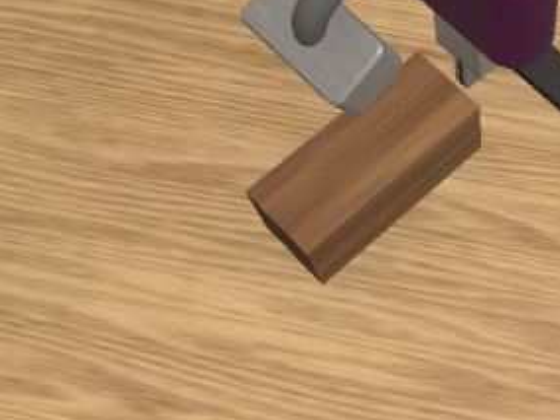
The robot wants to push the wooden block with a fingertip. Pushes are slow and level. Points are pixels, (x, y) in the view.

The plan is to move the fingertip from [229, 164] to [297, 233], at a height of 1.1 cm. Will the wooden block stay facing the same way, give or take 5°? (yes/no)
no
